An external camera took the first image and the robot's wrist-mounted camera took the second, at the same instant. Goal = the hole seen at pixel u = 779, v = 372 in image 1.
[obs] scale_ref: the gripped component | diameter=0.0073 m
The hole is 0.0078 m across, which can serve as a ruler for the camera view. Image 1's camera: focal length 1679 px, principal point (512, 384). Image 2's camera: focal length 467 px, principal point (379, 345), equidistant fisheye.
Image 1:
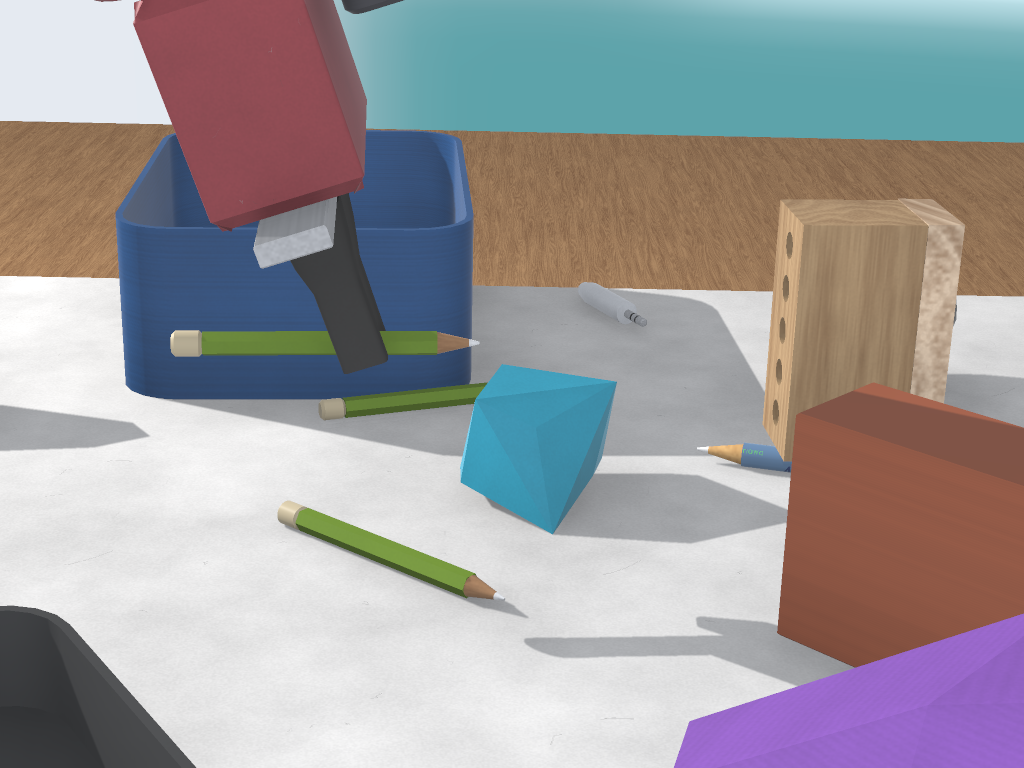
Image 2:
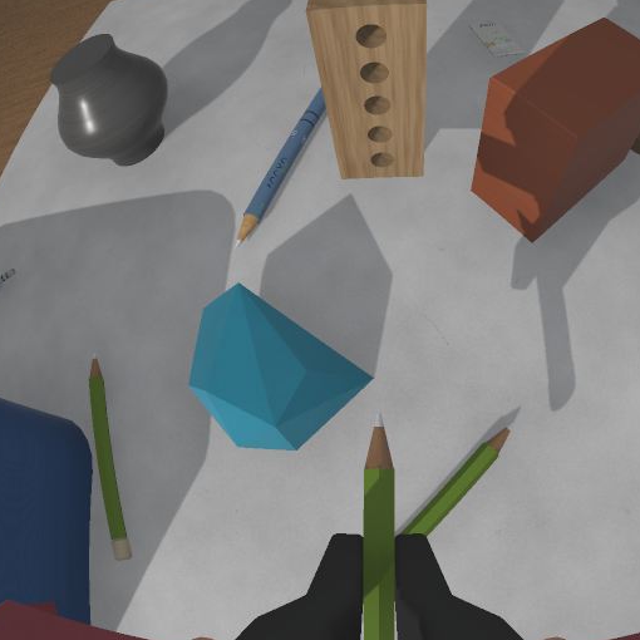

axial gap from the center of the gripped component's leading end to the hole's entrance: 87.3 mm
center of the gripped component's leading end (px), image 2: (379, 413)
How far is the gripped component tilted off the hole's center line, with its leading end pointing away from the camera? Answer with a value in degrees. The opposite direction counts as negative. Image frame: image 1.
0
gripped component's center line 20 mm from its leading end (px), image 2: (379, 506)
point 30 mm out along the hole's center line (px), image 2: (380, 211)
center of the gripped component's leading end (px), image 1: (479, 342)
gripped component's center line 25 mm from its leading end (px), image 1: (391, 343)
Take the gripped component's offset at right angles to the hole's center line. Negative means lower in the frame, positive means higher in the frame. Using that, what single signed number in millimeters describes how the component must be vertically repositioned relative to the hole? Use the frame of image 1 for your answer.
-8.6 mm
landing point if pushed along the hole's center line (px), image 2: (379, 113)
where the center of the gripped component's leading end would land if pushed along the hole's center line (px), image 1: (781, 342)
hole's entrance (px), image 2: (380, 134)
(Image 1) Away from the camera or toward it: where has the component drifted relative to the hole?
Toward it
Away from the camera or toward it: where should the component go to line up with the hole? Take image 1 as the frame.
Away from it
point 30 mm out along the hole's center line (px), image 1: (676, 372)
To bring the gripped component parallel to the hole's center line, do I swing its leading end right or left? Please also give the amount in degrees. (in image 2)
0 degrees
